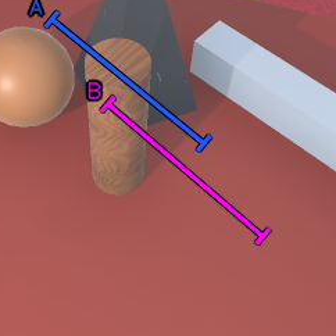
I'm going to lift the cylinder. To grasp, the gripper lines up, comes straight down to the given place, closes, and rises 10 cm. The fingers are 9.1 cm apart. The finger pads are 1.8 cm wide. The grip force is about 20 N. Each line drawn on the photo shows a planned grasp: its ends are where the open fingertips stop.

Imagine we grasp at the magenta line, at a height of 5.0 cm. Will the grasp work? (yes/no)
no
